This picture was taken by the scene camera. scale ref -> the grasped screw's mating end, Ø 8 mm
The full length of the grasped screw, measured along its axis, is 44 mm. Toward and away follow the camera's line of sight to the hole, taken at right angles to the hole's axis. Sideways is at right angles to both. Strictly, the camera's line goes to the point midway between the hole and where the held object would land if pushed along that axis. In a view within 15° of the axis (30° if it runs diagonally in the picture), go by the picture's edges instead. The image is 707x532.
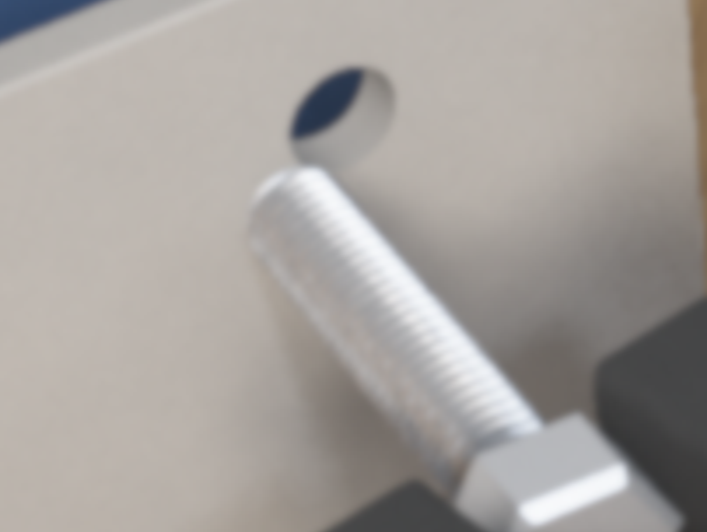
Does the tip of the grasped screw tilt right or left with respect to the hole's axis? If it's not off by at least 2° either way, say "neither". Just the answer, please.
right

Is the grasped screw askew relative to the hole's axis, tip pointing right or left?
right

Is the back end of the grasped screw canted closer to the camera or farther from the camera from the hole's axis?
closer

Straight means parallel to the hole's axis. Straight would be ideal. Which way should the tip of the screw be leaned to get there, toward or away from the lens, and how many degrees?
Toward the lens, 4°

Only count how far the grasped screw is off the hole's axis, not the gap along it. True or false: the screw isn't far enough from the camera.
False

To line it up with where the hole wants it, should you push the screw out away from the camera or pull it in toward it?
Pull in
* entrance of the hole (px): (342, 119)
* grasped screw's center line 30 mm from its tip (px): (486, 446)
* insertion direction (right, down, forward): [-0.54, -0.53, 0.65]
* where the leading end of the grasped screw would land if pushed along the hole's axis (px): (290, 209)
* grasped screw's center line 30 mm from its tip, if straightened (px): (516, 448)
